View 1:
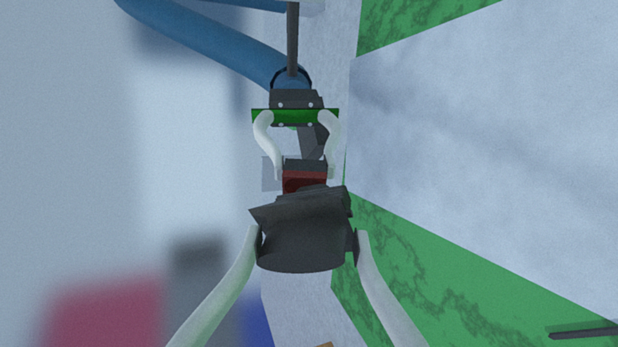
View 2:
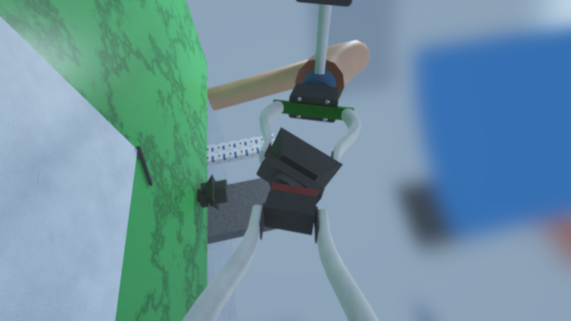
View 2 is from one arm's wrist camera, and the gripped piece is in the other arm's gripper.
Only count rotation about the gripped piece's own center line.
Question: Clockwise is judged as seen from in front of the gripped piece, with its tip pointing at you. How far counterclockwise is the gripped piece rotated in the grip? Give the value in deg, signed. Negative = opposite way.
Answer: -23
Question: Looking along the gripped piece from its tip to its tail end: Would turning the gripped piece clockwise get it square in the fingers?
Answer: No
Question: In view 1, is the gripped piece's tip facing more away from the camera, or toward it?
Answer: Away
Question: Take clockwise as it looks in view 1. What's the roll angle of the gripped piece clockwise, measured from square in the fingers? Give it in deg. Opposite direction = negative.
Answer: -23
